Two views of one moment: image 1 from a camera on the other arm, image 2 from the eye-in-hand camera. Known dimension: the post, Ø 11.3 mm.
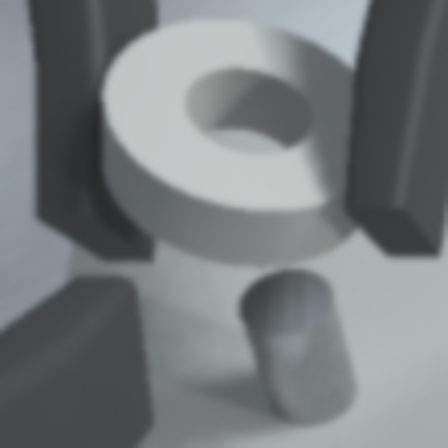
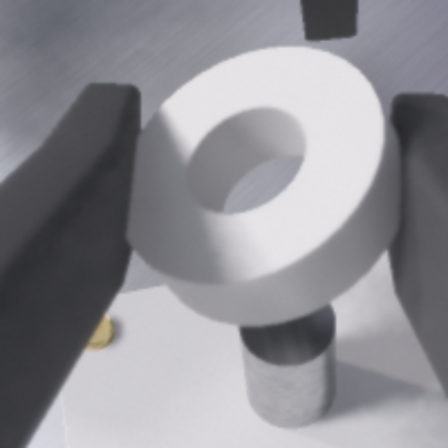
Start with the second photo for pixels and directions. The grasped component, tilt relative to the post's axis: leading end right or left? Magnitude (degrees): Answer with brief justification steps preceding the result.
Leading end at (278, 206)
10 mm back along its center line: (238, 149)
If it were straight, that would be at (274, 144)
The difference has a component of 36.2 px left
At about 10.56 px/mm, that's 36.2 / 10.56 = 3.4 mm
Its top leans asin(3.4 / 10) = 20° that way, so its leading end points right
Answer: Right, 20°
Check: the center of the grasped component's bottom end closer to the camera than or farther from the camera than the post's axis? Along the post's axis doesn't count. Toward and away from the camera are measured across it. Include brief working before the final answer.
The second photo: leading end at (278, 206), post at (287, 323)
The first photo: leading end at (241, 171), post at (285, 301)
Let g be the gap along the axis, d the offset away from the second photo's camera, and s the offset to the right in the second photo
s ≈ -0.2 mm
In the second photo it looks 11.8 mm out along the axis: 0.5 g + 0.87 d = 11.8
In the first photo it looks 14.3 mm out along the axis: 0.73 g - 0.63 d + 0.25 s = 14.3
Solving: g = 21.0 mm, d = 1.5 mm
Answer: Farther
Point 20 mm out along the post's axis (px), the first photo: (244, 168)
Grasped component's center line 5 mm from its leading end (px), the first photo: (246, 135)
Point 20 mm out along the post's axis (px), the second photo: (281, 223)
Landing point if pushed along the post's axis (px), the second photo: (285, 311)
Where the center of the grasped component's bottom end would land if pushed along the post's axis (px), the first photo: (284, 311)
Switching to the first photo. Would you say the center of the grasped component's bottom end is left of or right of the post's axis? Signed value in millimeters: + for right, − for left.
-0.4
